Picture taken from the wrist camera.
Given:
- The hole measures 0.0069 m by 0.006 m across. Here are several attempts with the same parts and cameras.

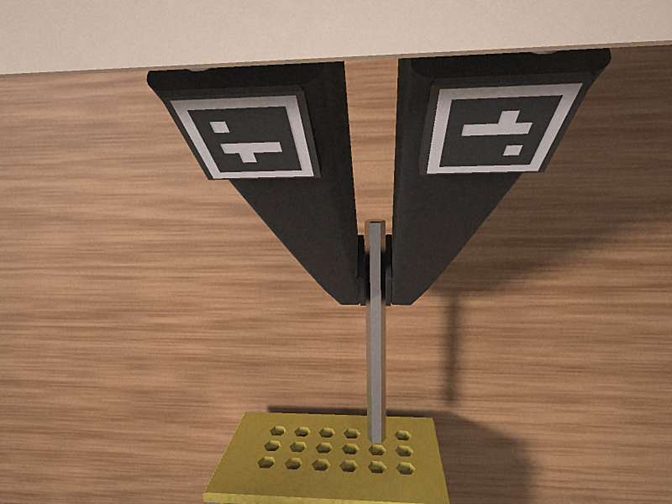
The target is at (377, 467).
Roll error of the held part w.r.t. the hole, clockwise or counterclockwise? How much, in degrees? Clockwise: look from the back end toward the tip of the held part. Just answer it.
0 deg

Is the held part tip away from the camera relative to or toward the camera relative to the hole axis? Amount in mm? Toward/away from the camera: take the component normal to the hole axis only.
0.0 mm

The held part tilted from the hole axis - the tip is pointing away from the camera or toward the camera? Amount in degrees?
0 deg

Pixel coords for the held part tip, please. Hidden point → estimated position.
(376, 439)

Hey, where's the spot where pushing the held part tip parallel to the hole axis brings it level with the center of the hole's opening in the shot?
(377, 467)

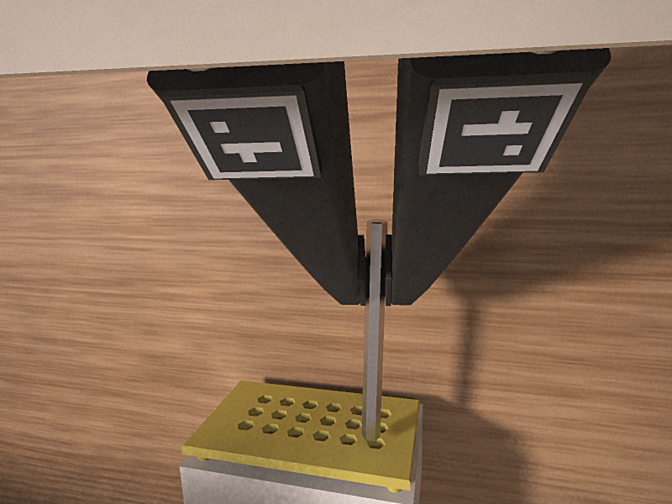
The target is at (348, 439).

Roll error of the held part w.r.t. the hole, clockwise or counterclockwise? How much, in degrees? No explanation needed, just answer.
6 deg counterclockwise

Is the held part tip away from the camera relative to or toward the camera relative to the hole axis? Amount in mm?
2.2 mm toward

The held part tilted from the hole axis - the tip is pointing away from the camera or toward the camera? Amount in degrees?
2 deg away

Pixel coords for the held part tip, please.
(370, 436)

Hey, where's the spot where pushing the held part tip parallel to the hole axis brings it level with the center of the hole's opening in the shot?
(370, 443)

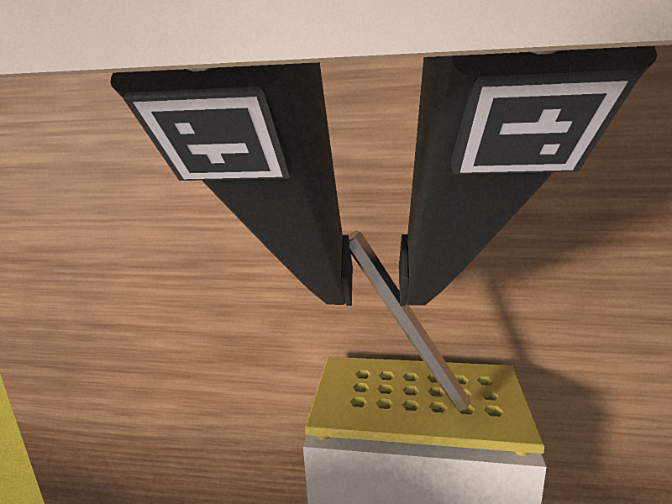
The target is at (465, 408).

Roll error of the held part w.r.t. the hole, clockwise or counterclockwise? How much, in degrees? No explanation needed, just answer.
1 deg counterclockwise

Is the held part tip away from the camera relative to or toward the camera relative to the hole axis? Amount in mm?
3.9 mm toward

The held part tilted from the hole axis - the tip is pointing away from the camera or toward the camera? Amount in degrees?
14 deg away

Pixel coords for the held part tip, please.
(463, 404)

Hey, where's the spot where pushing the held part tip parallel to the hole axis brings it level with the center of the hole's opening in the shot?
(462, 415)
